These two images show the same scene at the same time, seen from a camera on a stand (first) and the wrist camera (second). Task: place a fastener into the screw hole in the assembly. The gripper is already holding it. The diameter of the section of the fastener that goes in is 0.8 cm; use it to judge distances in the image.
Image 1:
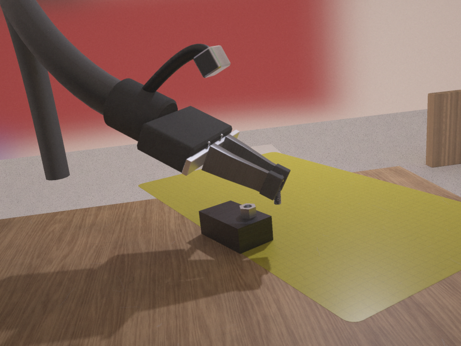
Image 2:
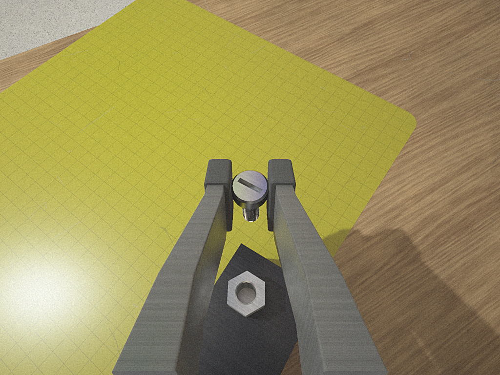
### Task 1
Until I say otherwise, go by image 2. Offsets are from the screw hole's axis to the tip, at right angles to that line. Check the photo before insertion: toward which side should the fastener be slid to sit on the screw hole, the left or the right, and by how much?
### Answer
The left, 2.2 mm
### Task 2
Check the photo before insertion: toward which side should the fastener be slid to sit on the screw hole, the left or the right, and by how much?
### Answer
The left, 2.2 mm
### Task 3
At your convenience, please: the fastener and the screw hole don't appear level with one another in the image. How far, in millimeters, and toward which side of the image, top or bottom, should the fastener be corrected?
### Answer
Toward the bottom, 35.6 mm
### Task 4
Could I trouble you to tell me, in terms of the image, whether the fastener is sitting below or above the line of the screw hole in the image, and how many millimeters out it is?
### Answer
Above, 35.6 mm
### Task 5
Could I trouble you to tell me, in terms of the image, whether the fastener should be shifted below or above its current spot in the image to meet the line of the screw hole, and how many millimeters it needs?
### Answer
Below, 35.6 mm
